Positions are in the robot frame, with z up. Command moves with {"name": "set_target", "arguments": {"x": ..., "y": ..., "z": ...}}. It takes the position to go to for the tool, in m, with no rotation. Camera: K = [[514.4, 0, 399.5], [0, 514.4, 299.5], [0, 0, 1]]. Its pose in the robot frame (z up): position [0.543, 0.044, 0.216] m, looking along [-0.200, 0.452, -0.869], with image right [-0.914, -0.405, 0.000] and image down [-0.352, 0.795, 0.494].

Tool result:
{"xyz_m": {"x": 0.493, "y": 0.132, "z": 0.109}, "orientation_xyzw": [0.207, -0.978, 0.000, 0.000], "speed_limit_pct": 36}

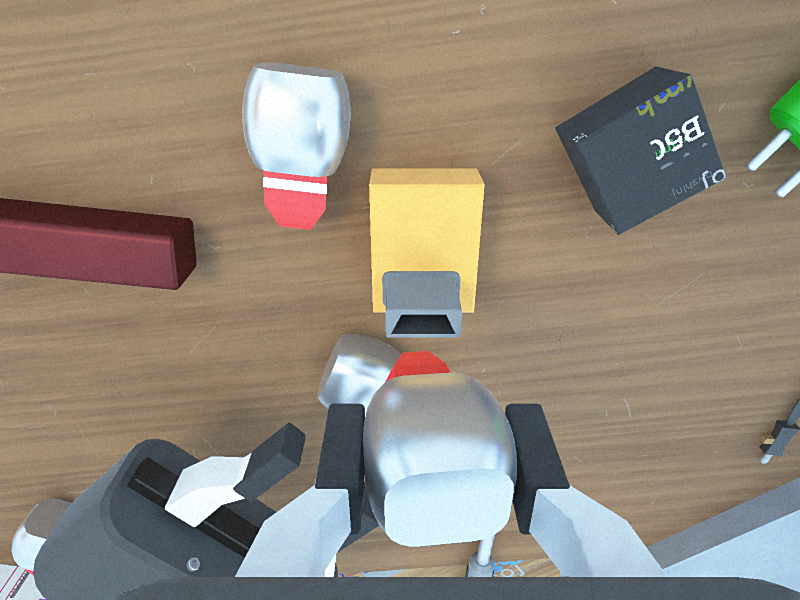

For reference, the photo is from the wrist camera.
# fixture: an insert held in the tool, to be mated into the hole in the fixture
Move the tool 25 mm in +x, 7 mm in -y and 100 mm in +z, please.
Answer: {"name": "set_target", "arguments": {"x": 0.518, "y": 0.125, "z": 0.209}}
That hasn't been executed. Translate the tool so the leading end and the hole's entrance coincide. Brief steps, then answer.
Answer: Now at {"x": 0.493, "y": 0.132, "z": 0.109}
Move by {"x": -0.005, "y": 0.001, "z": -0.024}
x: 0.493 - 0.005 = 0.488
y: 0.132 + 0.001 = 0.133
z: 0.109 - 0.024 = 0.085
Final answer: {"name": "set_target", "arguments": {"x": 0.488, "y": 0.133, "z": 0.085}}
